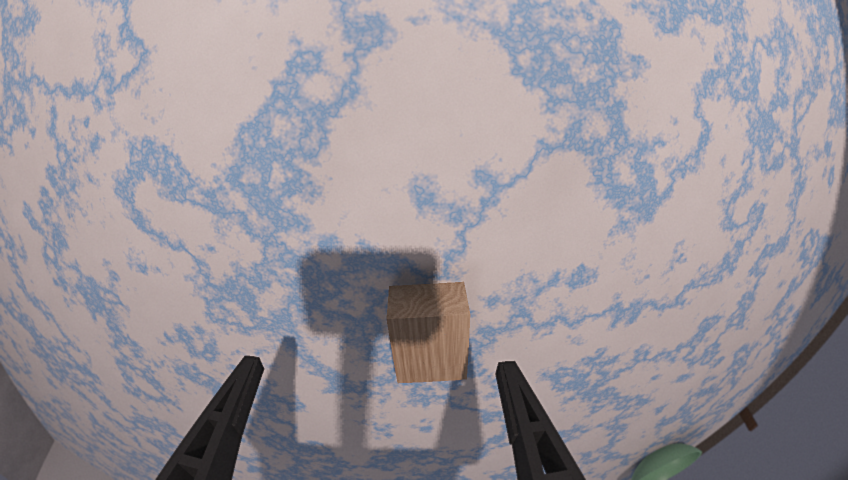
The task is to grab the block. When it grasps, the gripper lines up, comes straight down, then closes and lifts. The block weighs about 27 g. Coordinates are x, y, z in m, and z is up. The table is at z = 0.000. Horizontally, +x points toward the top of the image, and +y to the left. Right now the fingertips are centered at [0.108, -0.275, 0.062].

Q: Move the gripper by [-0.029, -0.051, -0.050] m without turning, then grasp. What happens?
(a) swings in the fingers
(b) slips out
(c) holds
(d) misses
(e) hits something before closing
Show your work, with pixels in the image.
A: Open fingertips: [403, 325] and [563, 320]
Their height above the table: 0.012 m
Way in: a finger hits the block at [401, 337].
Answer: e
